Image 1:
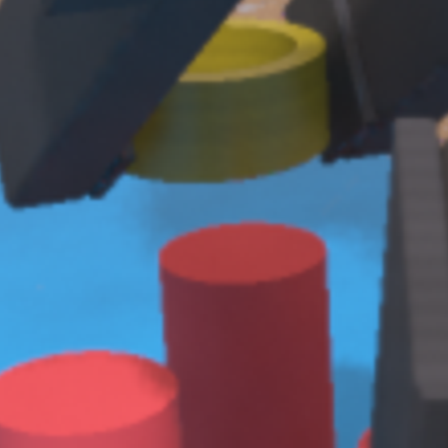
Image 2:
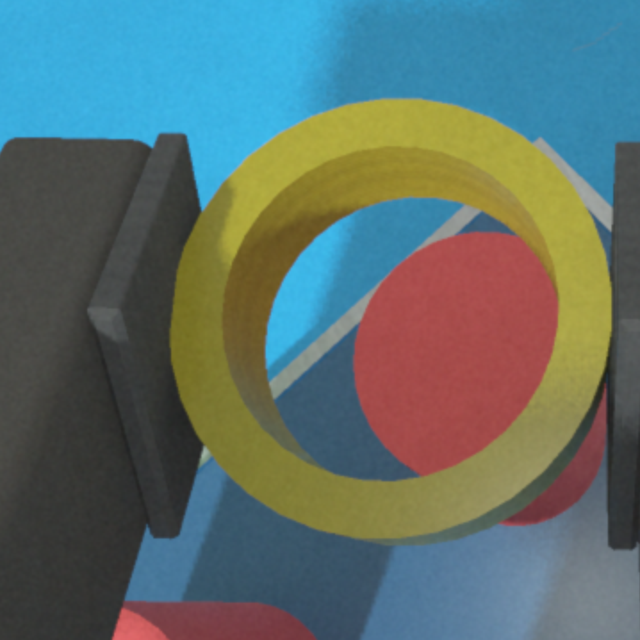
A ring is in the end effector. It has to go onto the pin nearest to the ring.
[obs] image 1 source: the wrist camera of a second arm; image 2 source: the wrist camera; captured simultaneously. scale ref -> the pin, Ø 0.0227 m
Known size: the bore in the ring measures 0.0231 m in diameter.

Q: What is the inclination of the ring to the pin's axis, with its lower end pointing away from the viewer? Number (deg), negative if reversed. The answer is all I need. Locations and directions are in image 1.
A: 0.3
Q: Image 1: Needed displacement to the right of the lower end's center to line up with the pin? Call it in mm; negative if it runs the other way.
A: 3
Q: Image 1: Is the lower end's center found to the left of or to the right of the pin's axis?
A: left
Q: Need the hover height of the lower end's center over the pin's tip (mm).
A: 16
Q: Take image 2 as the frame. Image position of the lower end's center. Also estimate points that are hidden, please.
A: [414, 341]
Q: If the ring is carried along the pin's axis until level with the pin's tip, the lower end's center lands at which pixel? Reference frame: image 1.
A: [219, 260]
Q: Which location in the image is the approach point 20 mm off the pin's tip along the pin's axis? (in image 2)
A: [460, 310]
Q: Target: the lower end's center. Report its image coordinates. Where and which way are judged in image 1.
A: [213, 145]
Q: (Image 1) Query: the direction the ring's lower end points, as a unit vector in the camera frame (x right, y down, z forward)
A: [0.06, 0.96, 0.28]
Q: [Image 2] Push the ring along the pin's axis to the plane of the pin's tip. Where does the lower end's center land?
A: [436, 374]
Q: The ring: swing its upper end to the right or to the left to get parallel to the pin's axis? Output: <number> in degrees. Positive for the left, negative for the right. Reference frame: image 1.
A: 0.1
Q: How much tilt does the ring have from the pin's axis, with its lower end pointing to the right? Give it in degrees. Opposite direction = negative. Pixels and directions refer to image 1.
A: -0.1
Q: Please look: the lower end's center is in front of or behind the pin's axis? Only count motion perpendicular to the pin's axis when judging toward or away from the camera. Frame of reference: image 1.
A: in front
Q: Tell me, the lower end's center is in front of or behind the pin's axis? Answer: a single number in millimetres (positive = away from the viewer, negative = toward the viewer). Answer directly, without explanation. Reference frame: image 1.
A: -3
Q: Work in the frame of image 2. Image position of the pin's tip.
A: [481, 356]
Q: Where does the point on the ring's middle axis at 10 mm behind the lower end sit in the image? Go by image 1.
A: [208, 72]
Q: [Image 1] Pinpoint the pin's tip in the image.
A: [242, 251]
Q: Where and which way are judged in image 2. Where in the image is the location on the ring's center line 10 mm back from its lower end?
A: [396, 315]
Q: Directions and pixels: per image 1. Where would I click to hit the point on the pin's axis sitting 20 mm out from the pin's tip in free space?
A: [234, 109]
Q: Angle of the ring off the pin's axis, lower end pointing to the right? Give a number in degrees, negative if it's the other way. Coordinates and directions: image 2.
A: 0.0
